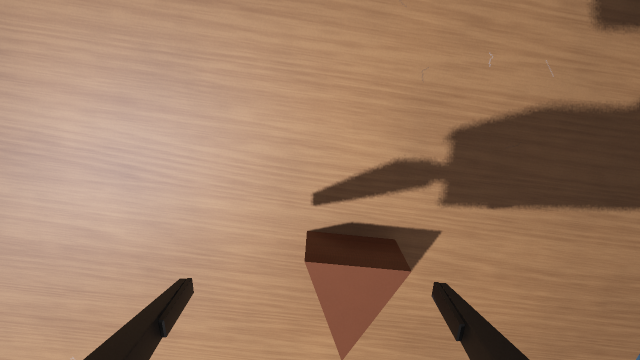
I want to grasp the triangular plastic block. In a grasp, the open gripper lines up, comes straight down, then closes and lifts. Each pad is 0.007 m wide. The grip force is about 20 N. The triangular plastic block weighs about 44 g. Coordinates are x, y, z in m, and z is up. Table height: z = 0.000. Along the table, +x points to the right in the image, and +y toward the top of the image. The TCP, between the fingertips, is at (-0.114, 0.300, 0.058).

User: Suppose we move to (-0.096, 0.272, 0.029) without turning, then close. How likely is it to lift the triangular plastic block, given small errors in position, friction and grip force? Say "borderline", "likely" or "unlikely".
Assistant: borderline

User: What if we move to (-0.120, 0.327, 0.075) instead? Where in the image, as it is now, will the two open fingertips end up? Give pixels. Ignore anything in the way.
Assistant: (134, 246) and (444, 251)

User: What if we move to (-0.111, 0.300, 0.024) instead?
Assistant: (227, 239) and (410, 242)
